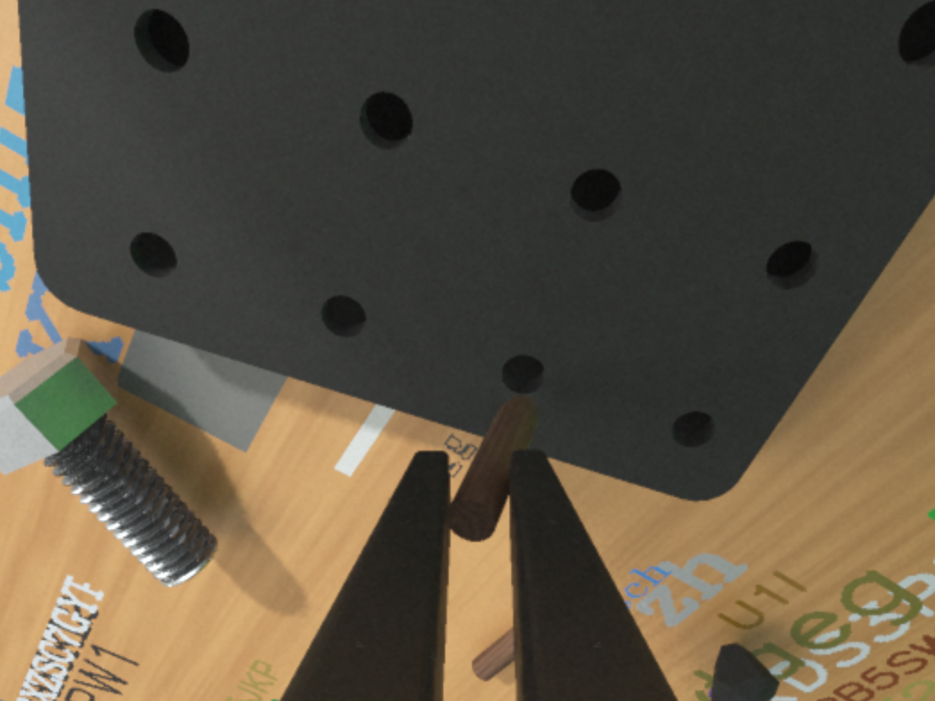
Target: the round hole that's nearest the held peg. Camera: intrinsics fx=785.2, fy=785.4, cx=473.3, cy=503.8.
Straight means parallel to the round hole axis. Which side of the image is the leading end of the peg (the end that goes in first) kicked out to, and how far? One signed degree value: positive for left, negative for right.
-10°
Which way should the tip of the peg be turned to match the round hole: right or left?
Left
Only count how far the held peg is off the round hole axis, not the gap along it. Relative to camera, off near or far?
Far
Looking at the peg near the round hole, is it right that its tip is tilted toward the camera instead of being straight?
No
